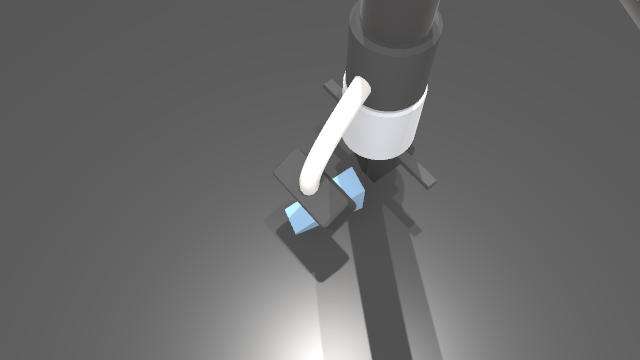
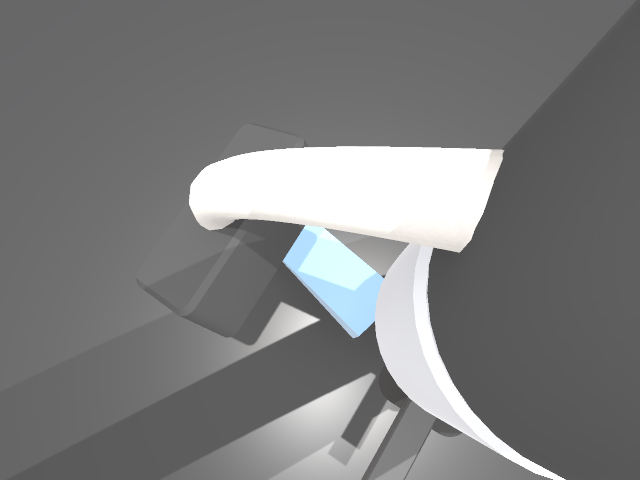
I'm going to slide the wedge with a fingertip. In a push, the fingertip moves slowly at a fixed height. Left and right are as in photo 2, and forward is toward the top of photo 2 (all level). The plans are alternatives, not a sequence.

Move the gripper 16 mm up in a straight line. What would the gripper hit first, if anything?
Nothing

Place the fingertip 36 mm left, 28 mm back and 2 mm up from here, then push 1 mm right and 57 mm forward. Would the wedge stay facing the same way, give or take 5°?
No

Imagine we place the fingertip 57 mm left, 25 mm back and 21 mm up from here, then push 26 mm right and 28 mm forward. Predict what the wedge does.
It slides, and turns counterclockwise by about 15° (seen from above).
